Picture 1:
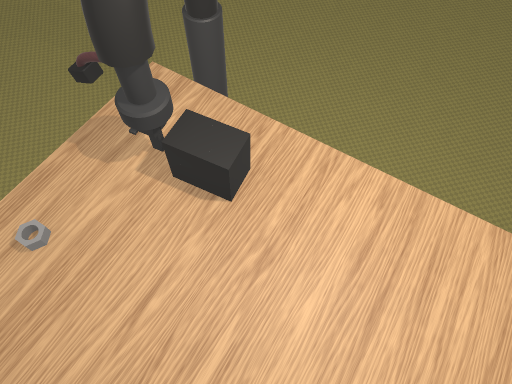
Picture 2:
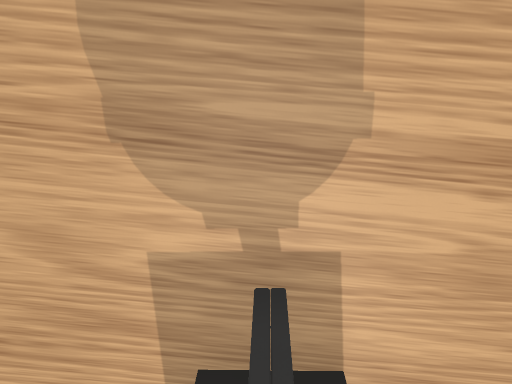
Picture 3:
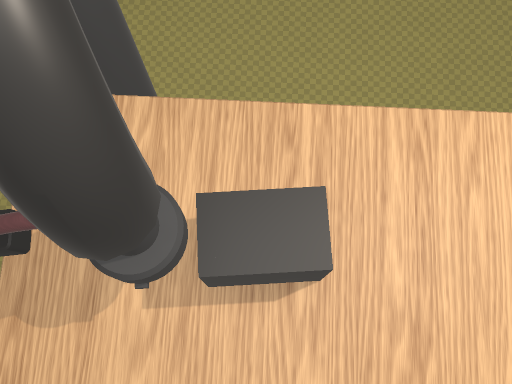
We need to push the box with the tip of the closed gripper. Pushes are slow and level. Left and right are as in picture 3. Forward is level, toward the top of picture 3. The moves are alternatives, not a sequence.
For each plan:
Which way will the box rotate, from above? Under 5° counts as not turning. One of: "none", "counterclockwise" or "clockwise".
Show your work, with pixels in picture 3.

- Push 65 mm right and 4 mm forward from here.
Center of mass: [262, 240]
Path: [159, 252] to [225, 248]
Looking along the push, its line passes 1 mm left of the center of mass.
That leaves almost no lever to turn it.
Answer: none

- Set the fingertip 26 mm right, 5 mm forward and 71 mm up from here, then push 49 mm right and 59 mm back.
Center of mass: [262, 240]
Path: [176, 234] to [232, 302]
Looking along the push, its line passes 58 mm right of the center of mass.
Pushing on the right turns it counterclockwise.
Answer: counterclockwise
